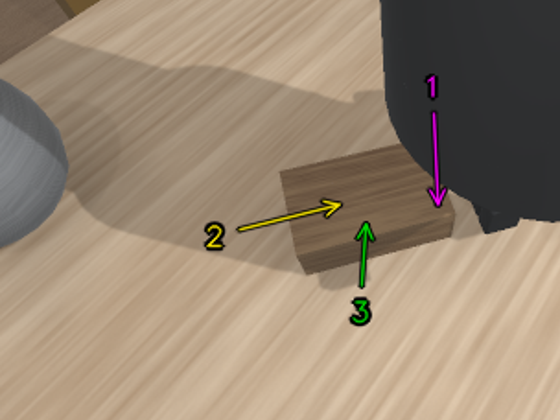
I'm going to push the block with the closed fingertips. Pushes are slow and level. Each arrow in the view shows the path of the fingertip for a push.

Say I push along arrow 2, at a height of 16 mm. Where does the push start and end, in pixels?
From (239, 229) to (339, 204)

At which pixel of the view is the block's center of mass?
(367, 204)

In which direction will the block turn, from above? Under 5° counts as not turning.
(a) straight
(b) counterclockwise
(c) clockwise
a
